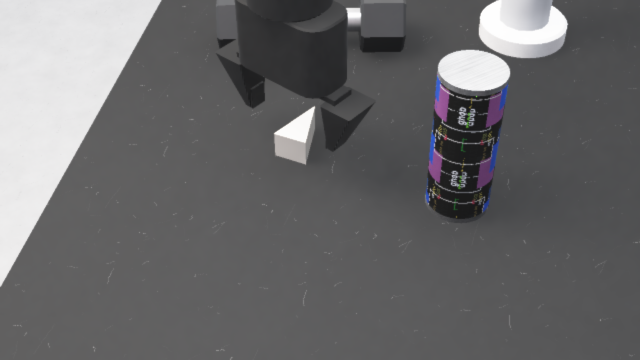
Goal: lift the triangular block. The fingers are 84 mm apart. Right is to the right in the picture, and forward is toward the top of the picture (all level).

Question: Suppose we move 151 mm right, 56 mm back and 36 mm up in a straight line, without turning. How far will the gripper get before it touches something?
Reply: About 49 mm
